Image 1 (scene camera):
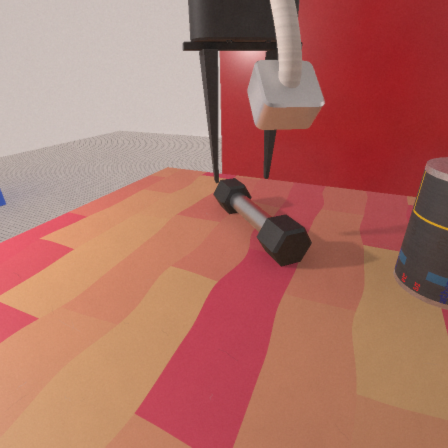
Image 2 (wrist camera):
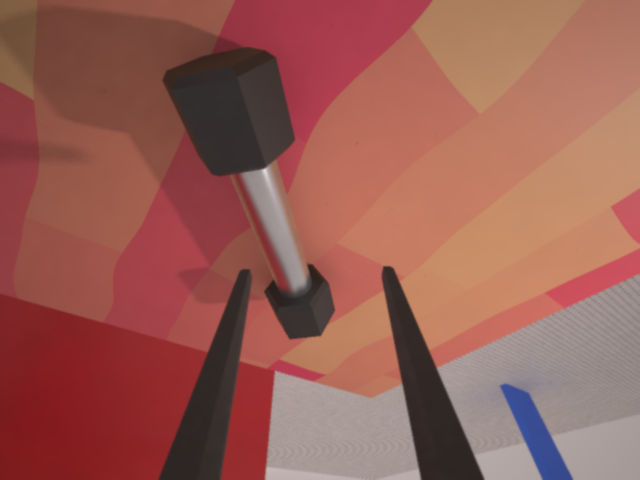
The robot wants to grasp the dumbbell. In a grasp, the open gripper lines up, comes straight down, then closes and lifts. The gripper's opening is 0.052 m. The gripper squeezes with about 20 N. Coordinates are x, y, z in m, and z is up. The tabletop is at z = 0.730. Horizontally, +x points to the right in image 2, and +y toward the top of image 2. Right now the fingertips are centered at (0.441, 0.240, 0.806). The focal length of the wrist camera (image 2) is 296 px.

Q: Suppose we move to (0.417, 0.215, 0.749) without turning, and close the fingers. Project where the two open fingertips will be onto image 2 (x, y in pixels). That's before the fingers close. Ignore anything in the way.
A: (232, 230) and (319, 228)

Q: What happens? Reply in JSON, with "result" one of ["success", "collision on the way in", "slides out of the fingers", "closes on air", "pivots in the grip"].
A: {"result": "success"}
